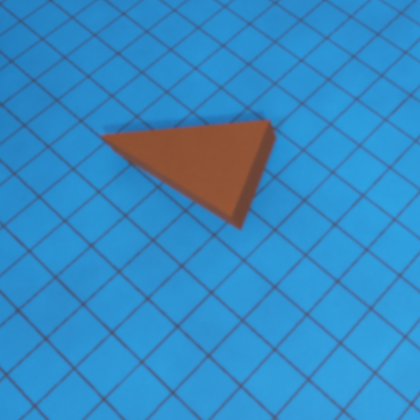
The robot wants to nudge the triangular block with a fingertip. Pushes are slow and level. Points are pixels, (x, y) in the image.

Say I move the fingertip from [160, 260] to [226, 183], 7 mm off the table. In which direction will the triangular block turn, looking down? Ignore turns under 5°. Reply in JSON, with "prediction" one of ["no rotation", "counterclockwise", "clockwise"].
{"prediction": "counterclockwise"}
